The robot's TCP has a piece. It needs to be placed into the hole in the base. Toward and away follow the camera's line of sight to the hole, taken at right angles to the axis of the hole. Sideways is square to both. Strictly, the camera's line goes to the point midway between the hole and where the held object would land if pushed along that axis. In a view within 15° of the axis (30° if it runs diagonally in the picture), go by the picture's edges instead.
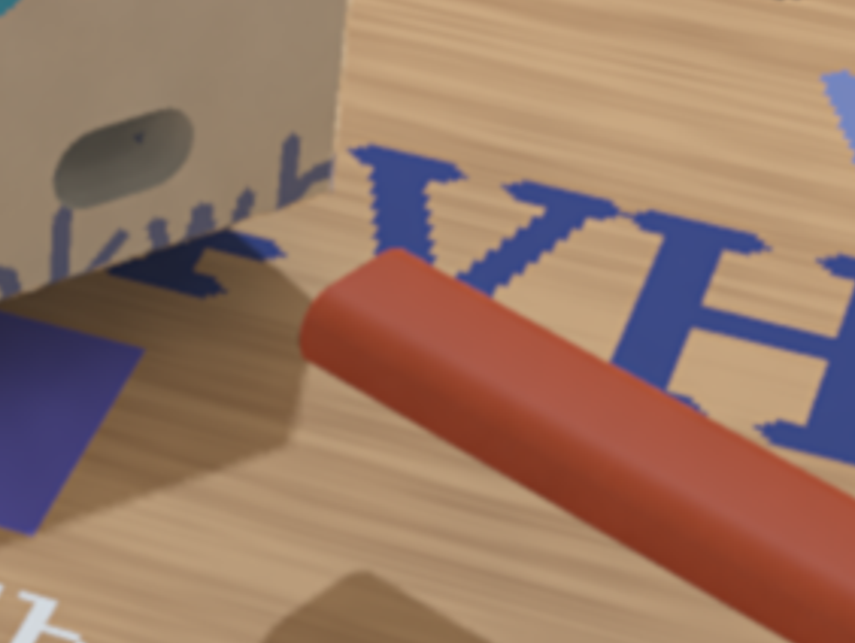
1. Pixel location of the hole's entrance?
(124, 159)
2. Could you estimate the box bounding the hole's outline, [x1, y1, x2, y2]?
[53, 108, 193, 209]
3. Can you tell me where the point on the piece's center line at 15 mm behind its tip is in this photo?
(608, 448)
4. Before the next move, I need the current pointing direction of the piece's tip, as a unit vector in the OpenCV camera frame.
[-0.64, -0.39, 0.66]
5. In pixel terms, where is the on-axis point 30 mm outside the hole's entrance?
(493, 481)
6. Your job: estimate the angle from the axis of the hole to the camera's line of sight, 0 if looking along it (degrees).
47
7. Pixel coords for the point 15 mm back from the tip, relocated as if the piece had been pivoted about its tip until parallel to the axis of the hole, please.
(549, 473)
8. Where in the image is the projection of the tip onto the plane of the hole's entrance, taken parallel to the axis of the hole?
(164, 143)
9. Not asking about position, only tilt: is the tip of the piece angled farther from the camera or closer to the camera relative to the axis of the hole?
closer
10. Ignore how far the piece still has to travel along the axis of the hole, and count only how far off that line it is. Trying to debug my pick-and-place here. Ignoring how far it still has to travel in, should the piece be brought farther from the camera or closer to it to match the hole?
Closer
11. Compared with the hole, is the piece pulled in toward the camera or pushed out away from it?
Pushed out
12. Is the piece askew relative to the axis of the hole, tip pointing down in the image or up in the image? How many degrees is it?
10° down
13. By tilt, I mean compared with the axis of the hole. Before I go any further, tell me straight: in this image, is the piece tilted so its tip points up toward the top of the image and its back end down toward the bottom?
No
